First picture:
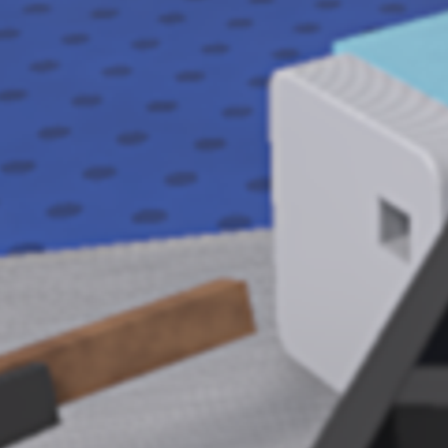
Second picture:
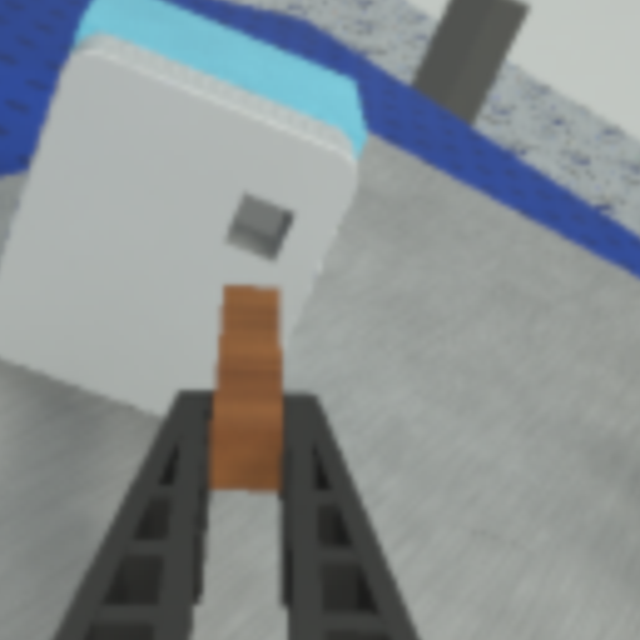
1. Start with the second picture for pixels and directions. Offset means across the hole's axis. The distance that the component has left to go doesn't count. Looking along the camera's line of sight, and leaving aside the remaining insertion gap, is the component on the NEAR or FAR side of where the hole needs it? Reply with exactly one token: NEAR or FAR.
FAR
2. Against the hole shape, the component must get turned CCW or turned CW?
CW
